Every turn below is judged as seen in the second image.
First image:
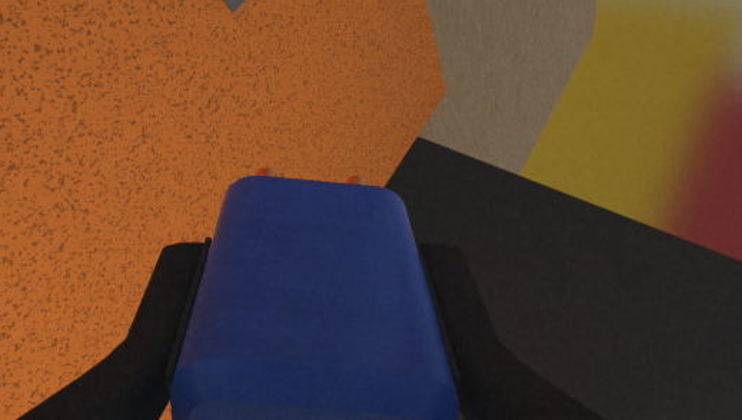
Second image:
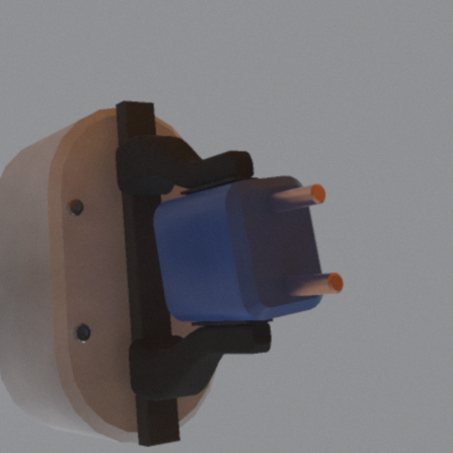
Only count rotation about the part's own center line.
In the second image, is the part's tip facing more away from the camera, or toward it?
Toward
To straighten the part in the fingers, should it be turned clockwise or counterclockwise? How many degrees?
6 degrees clockwise
